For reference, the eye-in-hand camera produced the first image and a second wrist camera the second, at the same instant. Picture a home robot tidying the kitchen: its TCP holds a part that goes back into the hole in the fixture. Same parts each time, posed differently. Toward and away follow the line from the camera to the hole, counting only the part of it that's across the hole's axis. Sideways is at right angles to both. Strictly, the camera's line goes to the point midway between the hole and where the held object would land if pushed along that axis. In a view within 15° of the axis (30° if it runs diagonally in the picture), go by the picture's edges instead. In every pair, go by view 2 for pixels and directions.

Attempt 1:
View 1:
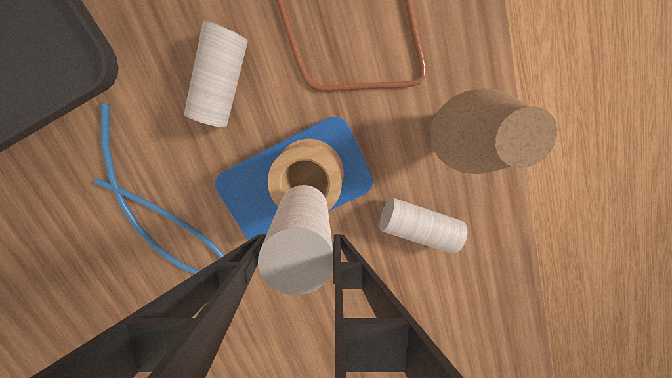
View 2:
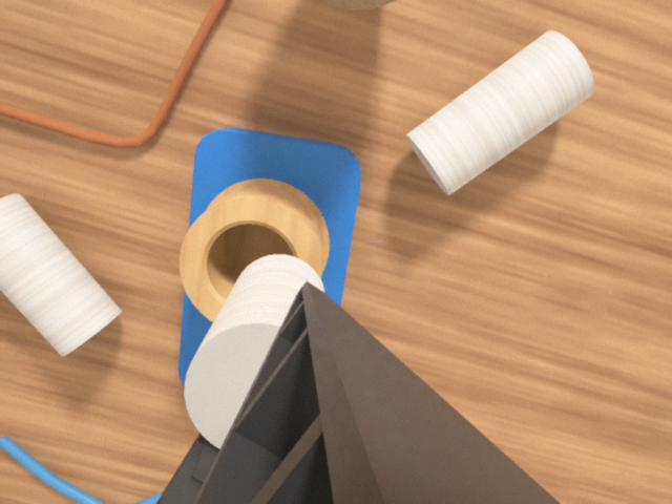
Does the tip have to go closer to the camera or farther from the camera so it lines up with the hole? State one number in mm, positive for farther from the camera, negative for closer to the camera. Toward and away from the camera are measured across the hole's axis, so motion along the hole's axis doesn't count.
-2
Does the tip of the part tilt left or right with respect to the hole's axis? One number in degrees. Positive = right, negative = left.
-1.0
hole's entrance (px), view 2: (250, 268)
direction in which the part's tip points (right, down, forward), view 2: [-0.05, -0.21, 0.98]
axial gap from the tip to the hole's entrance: 10 mm

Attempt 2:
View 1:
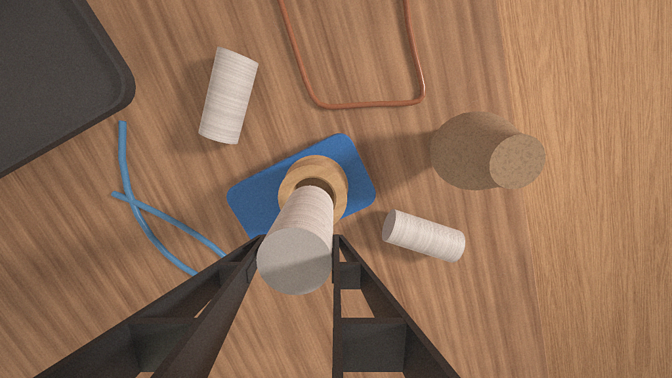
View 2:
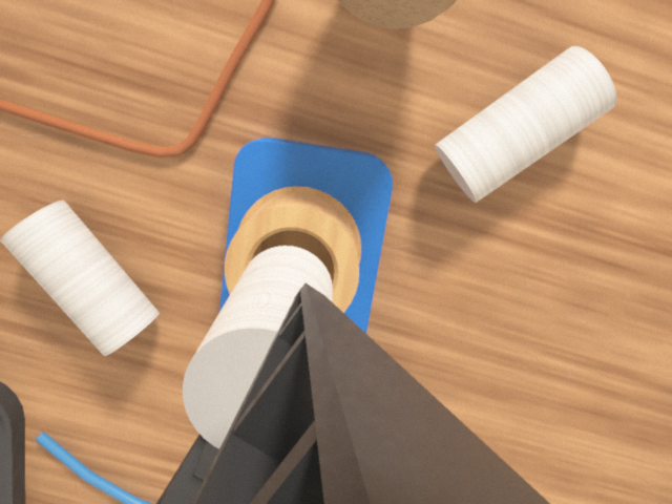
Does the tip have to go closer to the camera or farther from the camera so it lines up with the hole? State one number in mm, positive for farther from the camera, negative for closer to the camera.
0
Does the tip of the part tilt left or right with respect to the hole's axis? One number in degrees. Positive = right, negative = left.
0.0
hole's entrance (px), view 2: (291, 272)
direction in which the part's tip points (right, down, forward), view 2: [0.00, -0.26, 0.97]
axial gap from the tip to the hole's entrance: 17 mm

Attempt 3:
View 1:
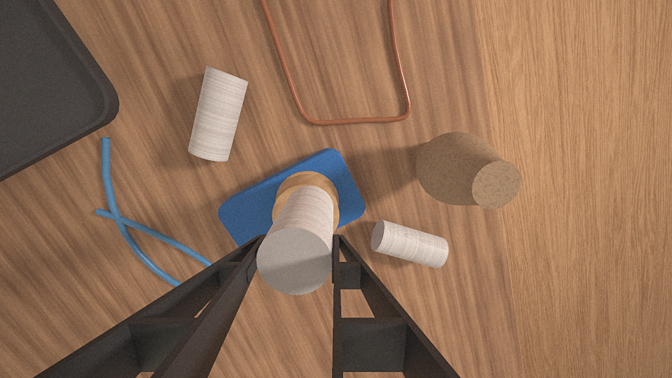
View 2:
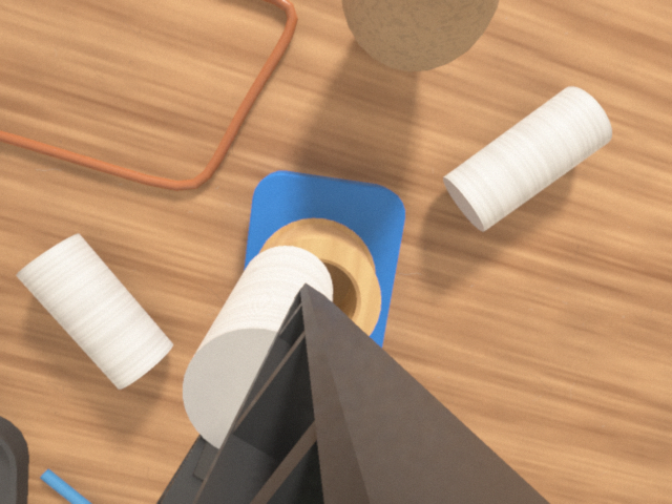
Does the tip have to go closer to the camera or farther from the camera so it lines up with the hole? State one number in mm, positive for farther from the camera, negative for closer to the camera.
10
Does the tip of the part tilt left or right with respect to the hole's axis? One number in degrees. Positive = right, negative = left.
3.1
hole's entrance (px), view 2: (316, 302)
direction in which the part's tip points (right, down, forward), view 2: [0.00, -0.26, 0.97]
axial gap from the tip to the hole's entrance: 20 mm
